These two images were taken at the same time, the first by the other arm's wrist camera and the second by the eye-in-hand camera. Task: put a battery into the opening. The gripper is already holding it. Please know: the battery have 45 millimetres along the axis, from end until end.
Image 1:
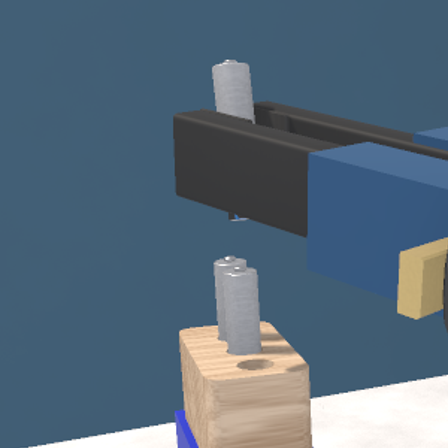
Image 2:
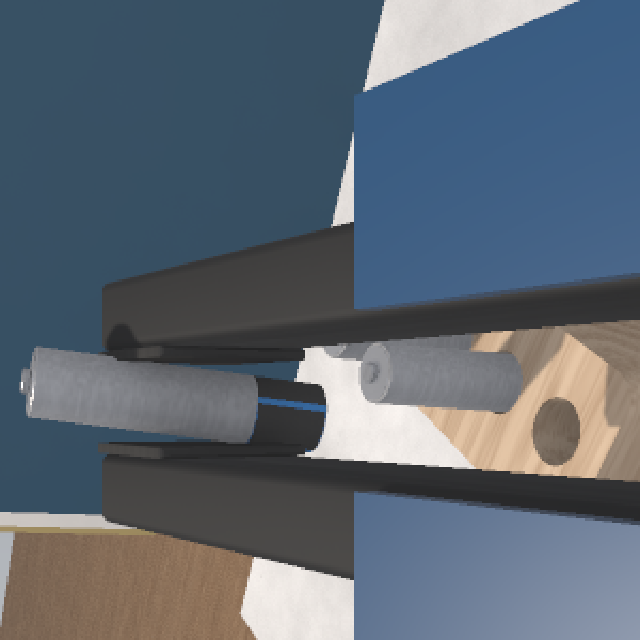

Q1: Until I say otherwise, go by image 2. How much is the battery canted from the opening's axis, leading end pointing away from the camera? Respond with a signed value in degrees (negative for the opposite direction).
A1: -9.5
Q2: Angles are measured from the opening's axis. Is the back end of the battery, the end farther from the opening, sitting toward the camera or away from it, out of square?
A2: Away from it
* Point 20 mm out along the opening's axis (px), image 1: (251, 300)
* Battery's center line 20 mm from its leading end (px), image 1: (239, 150)
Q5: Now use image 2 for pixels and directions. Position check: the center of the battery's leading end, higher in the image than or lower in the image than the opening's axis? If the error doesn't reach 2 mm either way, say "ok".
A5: ok
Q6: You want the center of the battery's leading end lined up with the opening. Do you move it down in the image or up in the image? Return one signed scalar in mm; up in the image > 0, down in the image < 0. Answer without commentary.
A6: 0.2
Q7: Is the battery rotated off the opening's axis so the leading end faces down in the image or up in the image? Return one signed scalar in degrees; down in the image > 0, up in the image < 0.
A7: 3.8
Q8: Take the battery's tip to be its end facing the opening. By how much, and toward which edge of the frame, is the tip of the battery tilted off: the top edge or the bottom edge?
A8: 3.8° toward the bottom edge
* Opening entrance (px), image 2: (555, 431)
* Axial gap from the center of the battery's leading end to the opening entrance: 44.2 mm
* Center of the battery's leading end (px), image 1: (247, 219)
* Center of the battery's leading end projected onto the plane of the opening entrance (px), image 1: (255, 364)
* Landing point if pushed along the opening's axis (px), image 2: (557, 432)
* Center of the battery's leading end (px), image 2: (316, 418)
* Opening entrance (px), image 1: (255, 364)
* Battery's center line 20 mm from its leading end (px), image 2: (188, 402)
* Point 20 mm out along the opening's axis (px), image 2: (451, 425)
